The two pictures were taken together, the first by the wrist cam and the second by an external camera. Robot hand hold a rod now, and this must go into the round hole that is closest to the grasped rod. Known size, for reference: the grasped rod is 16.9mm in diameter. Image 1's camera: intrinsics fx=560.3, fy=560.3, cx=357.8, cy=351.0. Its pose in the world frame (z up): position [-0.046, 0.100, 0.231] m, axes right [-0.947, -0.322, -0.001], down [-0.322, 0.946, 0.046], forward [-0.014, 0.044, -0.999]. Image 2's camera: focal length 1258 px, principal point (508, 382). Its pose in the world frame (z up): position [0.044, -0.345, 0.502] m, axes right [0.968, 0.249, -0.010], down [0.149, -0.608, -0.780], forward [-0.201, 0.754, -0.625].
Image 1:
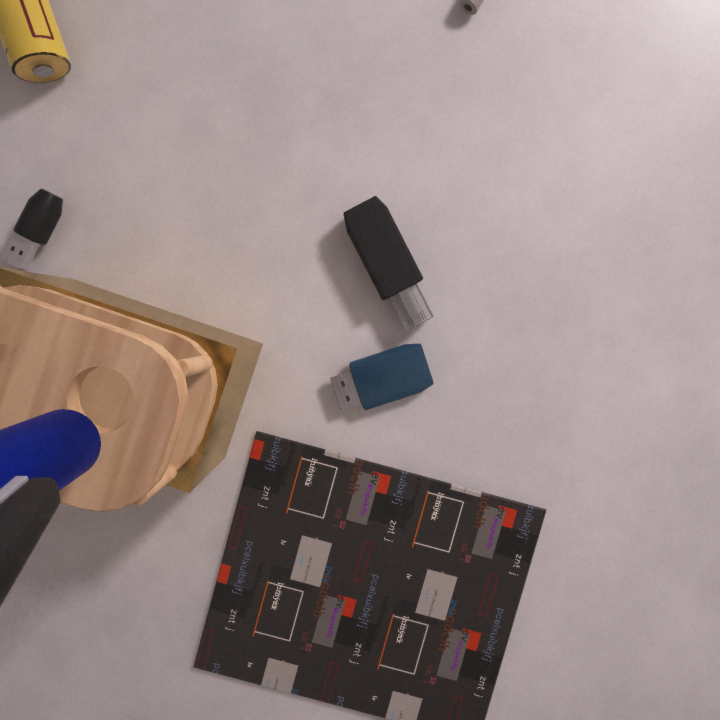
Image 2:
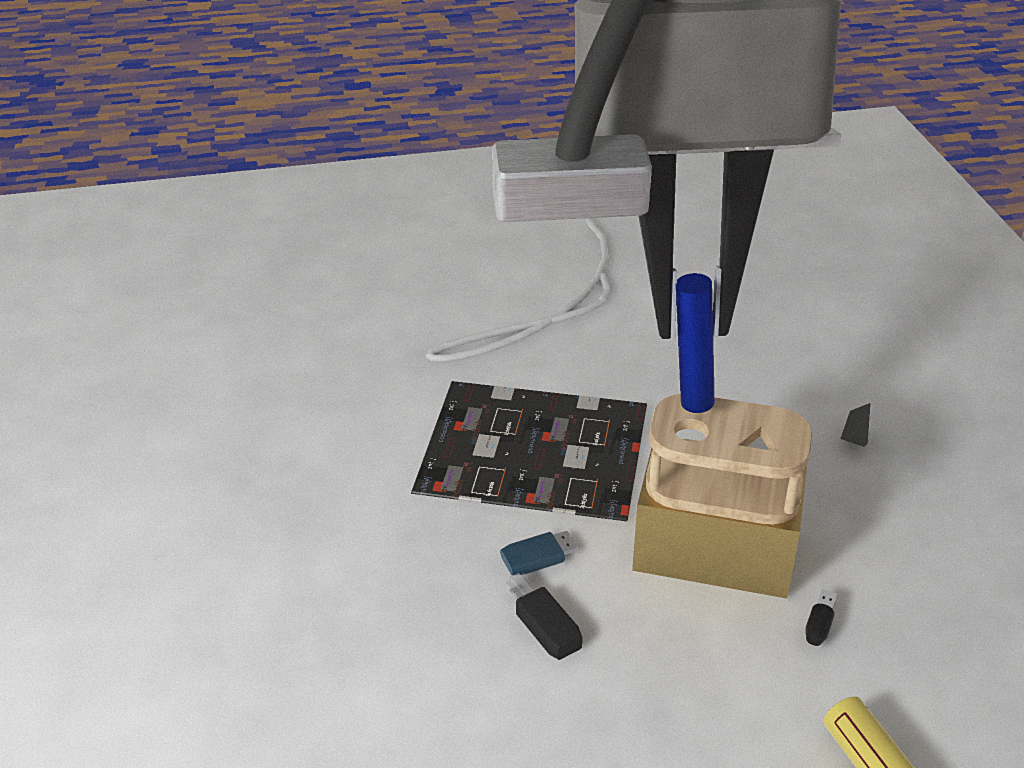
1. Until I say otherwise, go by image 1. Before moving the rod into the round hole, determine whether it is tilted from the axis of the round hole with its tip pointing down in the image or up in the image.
up
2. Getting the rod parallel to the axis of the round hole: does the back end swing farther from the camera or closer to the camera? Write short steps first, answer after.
Tip at (64, 444)
20 mm back along its center line: (24, 465)
If it were straight, that would be at (12, 464)
The difference has a component of 9.9 px closer to the camera
At about 4.83 px/mm, that's 9.9 / 4.83 = 2.0 mm
Its back end leans asin(2.0 / 20) = 6° that way, so its tip points farther from the camera
=> farther
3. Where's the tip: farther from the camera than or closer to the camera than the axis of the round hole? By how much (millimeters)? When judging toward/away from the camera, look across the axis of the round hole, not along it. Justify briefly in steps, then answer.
Image 1: tip at (64, 444), round hole at (100, 399)
Image 2: tip at (697, 402), round hole at (691, 430)
Let g be the gap along the axis, d the offset away from image 1's camera, and s the offset downward in image 1
s ≈ 7.4 mm
In image 1 it looks 10.4 mm out along the axis: 0.44 g + 0.9 d - 0.05 s = 10.4
In image 2 it looks 14.3 mm out along the axis: 0.76 g + 0.36 d + 0.54 s = 14.3
Solving: g = 10.3 mm, d = 6.9 mm
=> farther, 6.9 mm
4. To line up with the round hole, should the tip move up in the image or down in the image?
up
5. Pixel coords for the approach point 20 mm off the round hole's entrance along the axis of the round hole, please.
(58, 411)
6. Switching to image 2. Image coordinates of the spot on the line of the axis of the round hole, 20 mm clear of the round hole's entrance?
(694, 399)
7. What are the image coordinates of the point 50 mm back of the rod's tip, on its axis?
(695, 322)
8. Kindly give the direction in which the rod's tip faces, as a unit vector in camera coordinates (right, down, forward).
[0.12, 0.77, 0.62]
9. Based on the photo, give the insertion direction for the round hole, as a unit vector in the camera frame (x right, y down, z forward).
[0.01, 0.78, 0.63]
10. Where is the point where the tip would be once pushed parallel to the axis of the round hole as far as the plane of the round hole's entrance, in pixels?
(696, 417)
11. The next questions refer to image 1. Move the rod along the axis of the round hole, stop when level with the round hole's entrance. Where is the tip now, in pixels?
(85, 435)
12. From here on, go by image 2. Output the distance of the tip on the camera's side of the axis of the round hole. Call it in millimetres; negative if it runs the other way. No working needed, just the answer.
-10.0
